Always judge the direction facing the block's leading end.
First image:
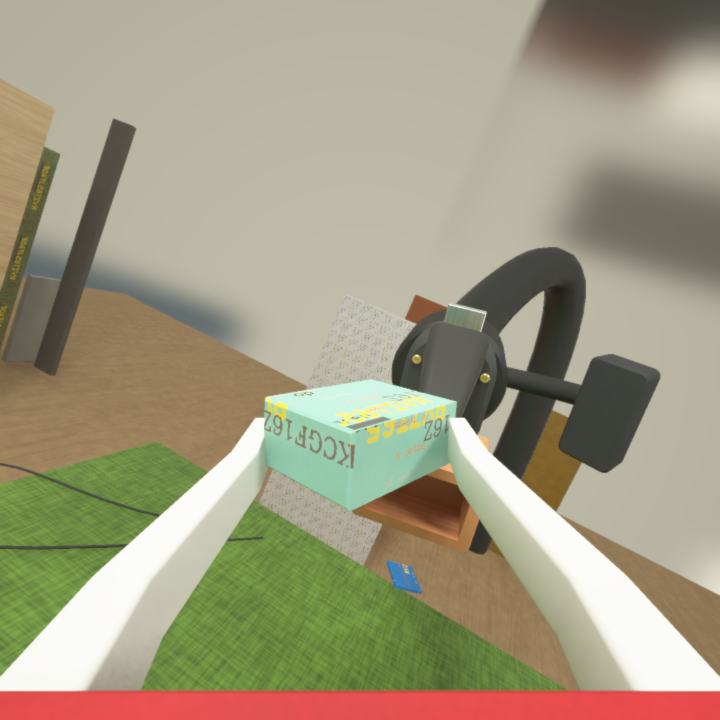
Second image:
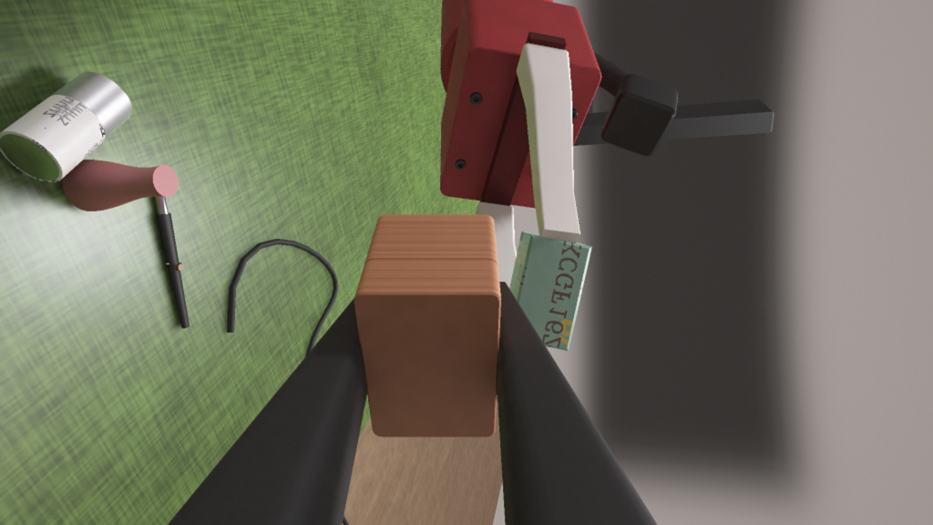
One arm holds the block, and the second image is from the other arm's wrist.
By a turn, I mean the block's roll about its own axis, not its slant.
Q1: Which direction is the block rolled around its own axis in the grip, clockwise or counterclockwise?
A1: counterclockwise
